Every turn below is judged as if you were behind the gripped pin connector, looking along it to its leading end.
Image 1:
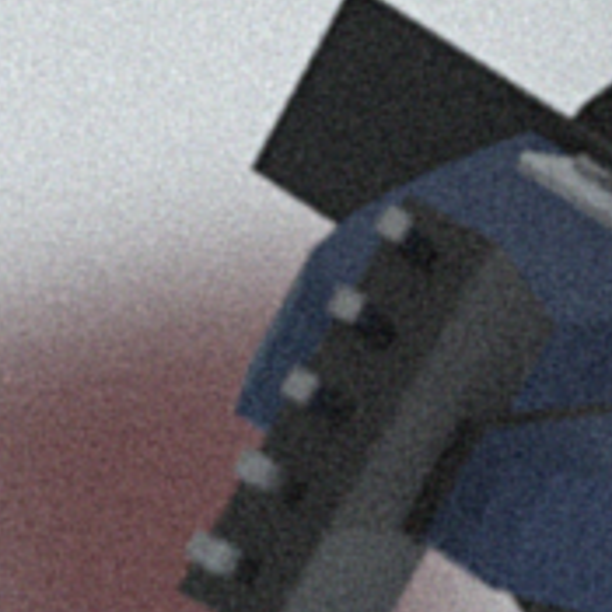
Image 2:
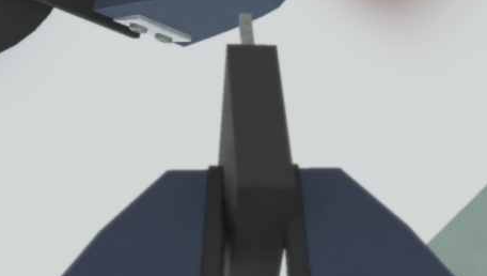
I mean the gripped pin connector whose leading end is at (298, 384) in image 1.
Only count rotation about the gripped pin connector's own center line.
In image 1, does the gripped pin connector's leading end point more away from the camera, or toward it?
toward
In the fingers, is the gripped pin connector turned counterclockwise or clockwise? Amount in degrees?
5° clockwise
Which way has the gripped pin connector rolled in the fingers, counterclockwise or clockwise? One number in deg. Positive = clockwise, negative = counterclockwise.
5
